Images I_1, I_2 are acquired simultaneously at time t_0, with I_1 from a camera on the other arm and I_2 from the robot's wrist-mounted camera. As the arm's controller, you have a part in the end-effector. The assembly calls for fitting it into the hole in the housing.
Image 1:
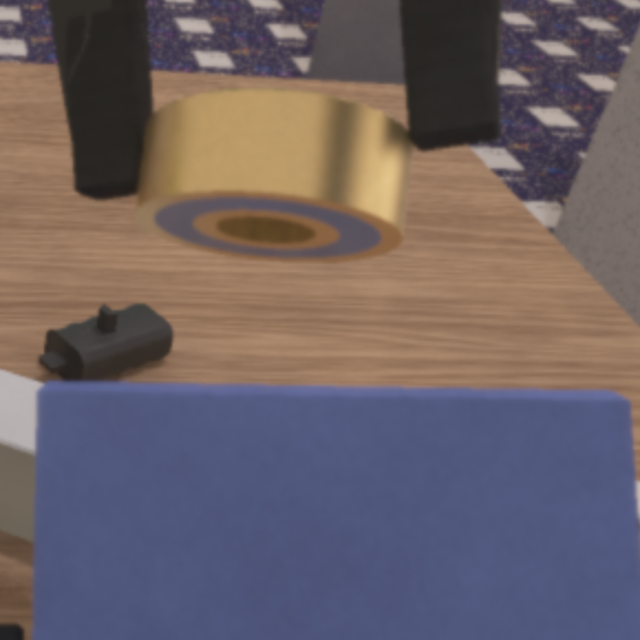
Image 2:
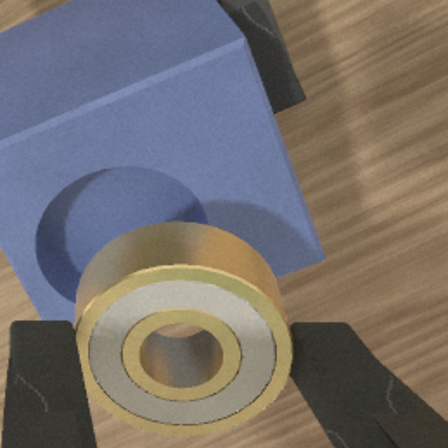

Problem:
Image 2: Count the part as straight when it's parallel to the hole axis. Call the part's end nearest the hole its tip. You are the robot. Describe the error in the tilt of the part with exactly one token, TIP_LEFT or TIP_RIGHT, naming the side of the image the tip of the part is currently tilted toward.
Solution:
TIP_RIGHT
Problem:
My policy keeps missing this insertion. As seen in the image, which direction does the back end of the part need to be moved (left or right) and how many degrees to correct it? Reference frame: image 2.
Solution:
Right, 8 degrees
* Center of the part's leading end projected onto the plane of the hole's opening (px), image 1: (268, 419)
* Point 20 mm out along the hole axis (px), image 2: (140, 318)
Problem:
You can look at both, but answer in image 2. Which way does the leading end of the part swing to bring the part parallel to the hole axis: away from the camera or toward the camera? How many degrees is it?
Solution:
Toward, 2°
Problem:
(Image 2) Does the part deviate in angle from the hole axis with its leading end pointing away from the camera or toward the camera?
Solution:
Away
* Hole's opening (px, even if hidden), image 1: (319, 420)
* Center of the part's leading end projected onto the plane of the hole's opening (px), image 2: (152, 229)
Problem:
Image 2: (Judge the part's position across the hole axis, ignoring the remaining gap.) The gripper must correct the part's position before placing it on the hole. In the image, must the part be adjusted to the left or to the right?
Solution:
To the left
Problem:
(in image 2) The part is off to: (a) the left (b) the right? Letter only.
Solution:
b
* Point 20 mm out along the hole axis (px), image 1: (314, 240)
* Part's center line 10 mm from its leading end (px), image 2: (180, 353)
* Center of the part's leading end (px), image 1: (264, 230)
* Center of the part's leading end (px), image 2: (176, 307)
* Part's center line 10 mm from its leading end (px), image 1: (275, 142)
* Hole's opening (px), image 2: (122, 242)
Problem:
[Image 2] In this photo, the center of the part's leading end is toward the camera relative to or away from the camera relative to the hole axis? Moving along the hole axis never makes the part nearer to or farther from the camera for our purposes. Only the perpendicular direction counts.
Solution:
Toward
